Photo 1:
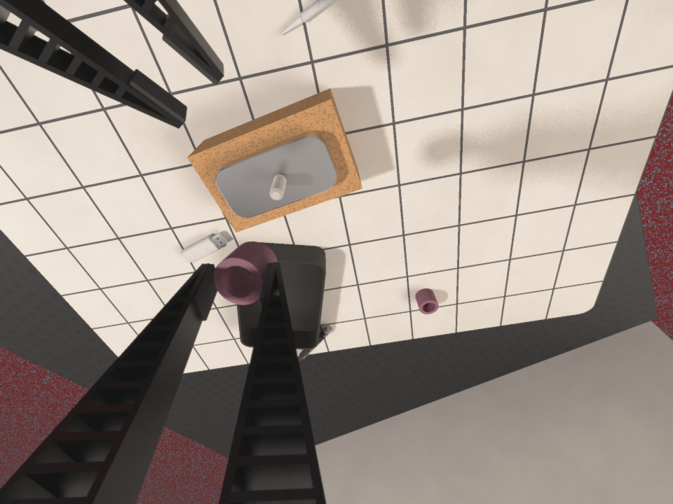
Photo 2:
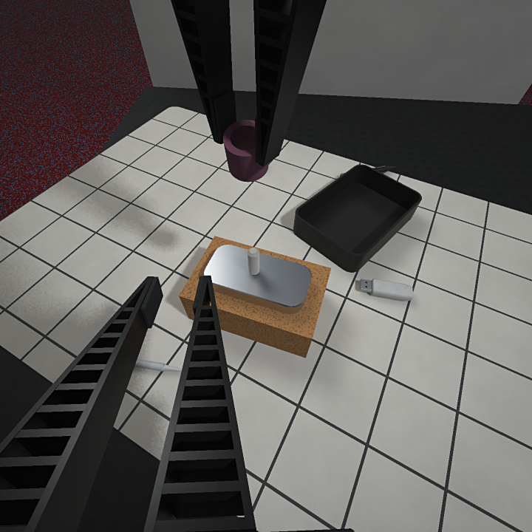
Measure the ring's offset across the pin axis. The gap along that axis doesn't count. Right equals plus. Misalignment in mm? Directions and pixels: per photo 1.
-1.1 mm
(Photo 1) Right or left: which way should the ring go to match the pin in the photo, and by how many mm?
Right, 1.1 mm
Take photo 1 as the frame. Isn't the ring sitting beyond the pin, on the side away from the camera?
No
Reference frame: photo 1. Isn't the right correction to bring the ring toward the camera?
No
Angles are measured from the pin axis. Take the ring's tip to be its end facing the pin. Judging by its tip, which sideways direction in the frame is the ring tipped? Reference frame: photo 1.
Right
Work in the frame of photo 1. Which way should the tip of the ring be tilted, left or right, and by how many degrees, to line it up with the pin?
Left, 13.5 degrees
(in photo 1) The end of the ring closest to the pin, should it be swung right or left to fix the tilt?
It should be swung left.
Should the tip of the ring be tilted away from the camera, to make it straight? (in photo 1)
No
